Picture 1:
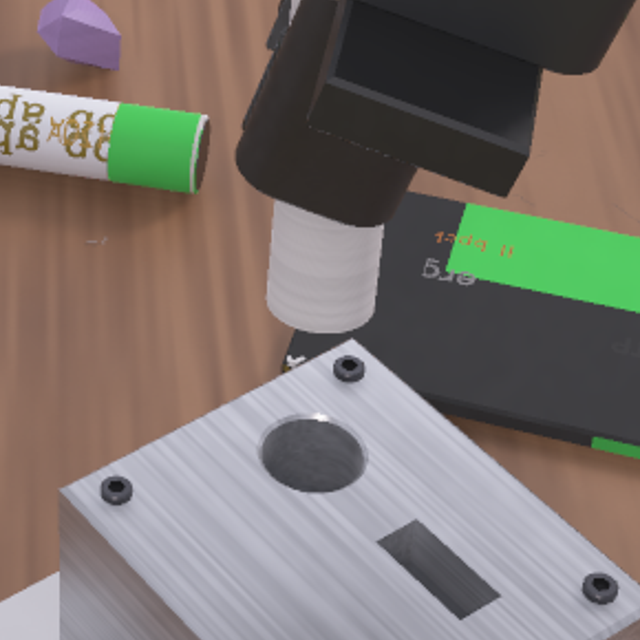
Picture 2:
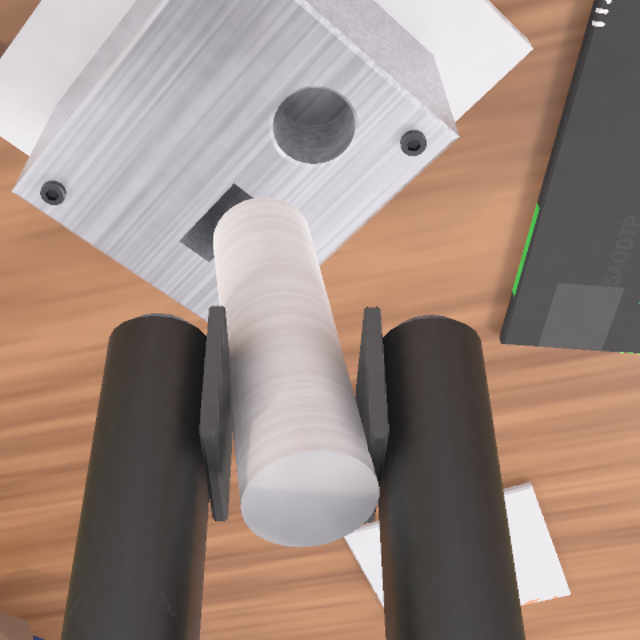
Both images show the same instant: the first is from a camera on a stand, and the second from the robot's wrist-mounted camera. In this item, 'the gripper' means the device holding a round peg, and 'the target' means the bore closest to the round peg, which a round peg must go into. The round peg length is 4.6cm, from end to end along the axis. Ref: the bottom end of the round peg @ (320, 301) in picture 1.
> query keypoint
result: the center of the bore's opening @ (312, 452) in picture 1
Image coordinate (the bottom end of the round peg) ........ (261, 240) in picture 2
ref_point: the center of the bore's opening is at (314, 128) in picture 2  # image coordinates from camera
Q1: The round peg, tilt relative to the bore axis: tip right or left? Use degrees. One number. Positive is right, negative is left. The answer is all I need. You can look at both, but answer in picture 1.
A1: 0
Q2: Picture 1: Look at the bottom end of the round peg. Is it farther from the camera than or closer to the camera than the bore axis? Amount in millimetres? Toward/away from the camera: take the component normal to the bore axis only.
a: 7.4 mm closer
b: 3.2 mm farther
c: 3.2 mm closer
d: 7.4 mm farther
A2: a
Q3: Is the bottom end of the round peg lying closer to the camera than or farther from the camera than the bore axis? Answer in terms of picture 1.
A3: Closer
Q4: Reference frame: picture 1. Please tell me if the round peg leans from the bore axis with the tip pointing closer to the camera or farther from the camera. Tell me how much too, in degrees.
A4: 8 degrees closer
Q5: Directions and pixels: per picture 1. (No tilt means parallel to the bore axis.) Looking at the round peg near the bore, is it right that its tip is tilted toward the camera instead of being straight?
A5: Yes
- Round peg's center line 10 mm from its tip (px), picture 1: (326, 234)
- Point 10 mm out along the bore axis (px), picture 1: (317, 400)
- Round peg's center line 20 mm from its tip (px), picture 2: (278, 330)
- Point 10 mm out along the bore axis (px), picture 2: (314, 156)
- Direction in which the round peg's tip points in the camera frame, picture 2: [-0.12, -0.58, 0.80]
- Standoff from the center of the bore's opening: 34.6 mm
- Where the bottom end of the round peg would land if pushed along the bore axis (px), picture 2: (268, 127)
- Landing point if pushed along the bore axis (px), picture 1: (302, 492)
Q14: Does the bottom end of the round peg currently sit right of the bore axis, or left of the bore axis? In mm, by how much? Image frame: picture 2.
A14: 7.5 mm left
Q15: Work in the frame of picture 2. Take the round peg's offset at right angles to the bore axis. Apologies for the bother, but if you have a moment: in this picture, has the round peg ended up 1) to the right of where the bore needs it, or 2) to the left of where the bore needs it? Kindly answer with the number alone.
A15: 2
